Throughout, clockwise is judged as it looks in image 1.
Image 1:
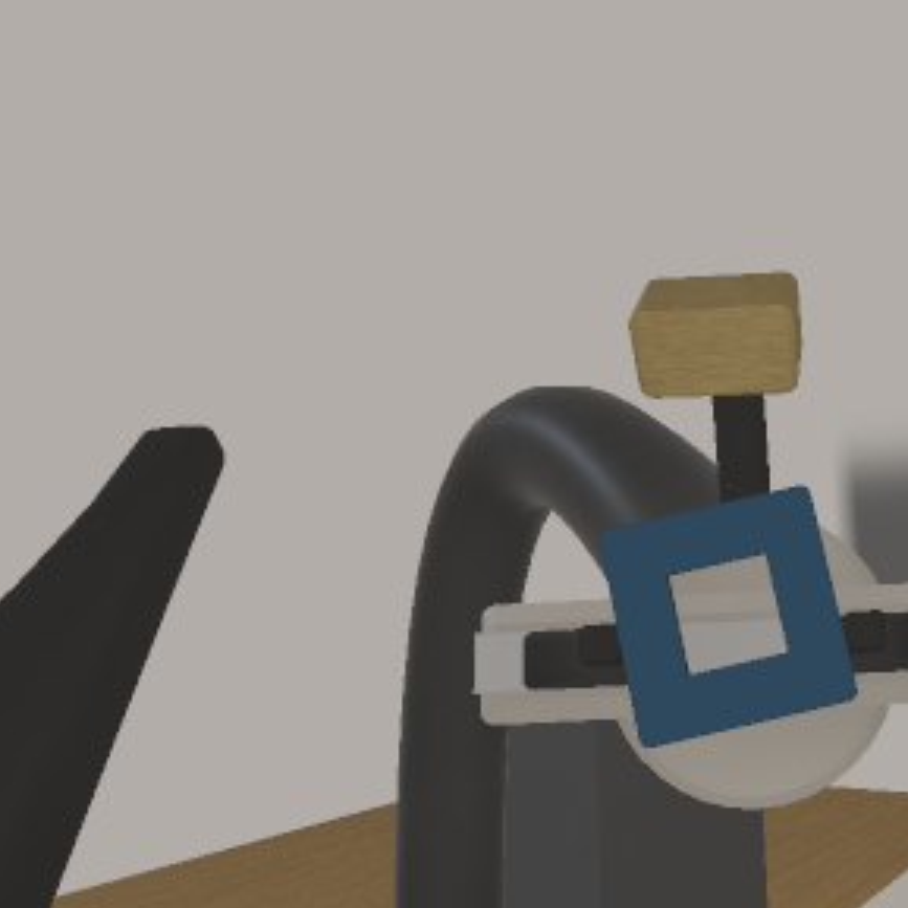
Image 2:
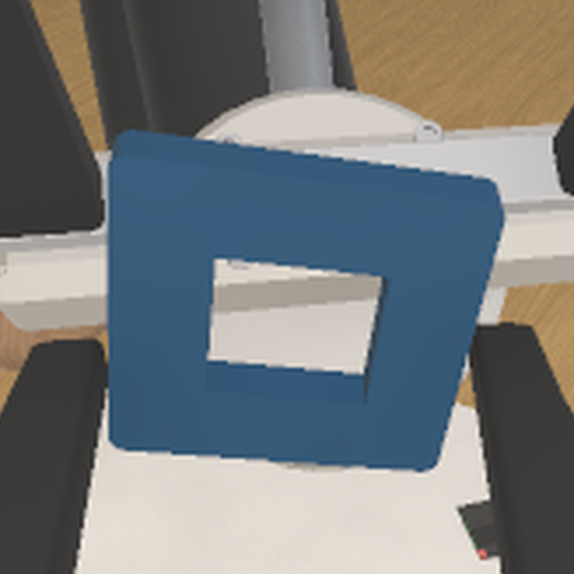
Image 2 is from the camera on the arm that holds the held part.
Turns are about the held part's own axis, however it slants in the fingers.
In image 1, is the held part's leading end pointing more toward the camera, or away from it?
toward
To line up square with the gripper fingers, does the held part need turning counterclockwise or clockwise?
clockwise
